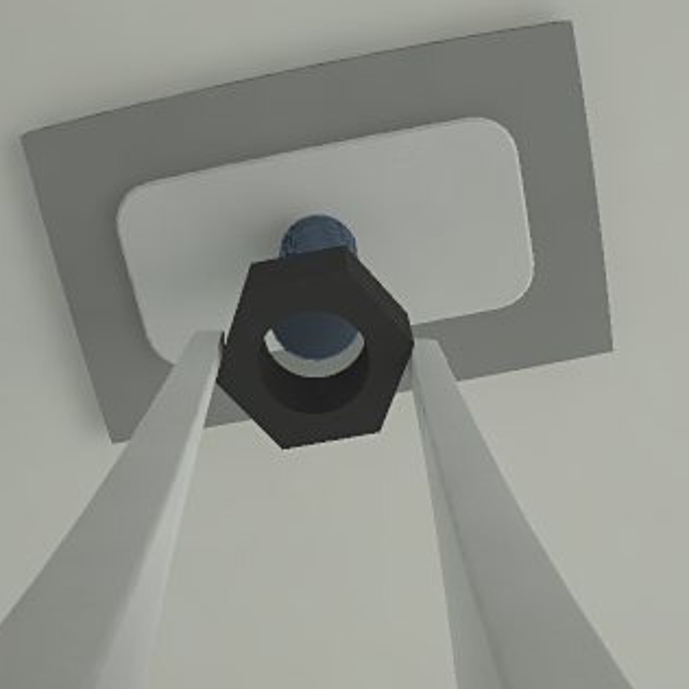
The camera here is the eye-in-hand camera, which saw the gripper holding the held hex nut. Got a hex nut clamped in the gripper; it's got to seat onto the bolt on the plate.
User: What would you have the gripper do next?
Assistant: It's lined up and straight, so slide it straight on.
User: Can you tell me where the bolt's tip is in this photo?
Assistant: (315, 317)
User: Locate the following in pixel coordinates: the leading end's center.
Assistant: (314, 330)
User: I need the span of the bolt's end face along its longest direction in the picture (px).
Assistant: 88 px
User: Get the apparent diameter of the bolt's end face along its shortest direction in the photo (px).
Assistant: 83 px
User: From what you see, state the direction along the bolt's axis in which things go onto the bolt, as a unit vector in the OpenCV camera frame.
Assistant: [0.01, -0.36, 0.93]
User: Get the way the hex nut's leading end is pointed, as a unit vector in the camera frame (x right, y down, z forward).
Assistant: [0.01, -0.36, 0.93]
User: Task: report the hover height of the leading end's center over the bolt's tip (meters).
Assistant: 0.007 m
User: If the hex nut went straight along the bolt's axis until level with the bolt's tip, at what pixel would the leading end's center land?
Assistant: (315, 317)
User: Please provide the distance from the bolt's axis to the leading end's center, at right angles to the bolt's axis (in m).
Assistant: 0.000 m
